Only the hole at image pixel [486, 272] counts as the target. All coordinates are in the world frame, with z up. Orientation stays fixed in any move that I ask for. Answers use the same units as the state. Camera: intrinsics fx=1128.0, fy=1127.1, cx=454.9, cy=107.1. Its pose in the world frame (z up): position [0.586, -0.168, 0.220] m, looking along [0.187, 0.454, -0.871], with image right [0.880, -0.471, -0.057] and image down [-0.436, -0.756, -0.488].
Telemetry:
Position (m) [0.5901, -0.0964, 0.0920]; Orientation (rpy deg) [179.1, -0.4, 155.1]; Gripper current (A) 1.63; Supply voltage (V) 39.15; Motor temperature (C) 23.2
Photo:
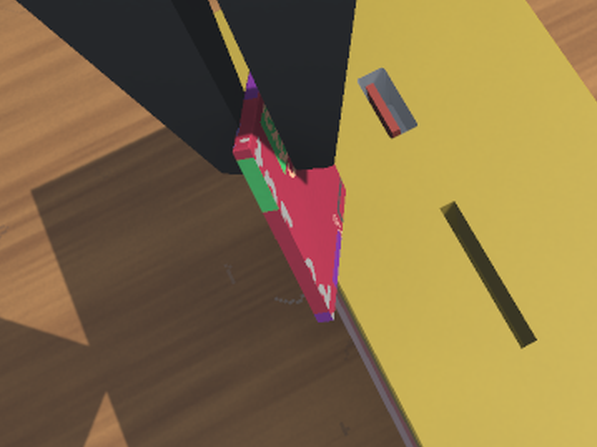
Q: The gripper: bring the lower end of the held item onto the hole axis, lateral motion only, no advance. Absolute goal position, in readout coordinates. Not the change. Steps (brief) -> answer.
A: Now at [0.5901, -0.0964, 0.0920]
Move by [0.0184, -0.0103, 0.0000]
x: 0.5901 + 0.0184 = 0.6085
y: -0.0964 - 0.0103 = -0.1067
z: 0.0920 + 0.0000 = 0.0920
=> [0.6085, -0.1067, 0.0920]
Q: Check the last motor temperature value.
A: 23.2 C
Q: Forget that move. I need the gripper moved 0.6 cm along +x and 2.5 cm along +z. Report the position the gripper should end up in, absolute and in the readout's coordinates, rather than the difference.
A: [0.5961, -0.0964, 0.1170]
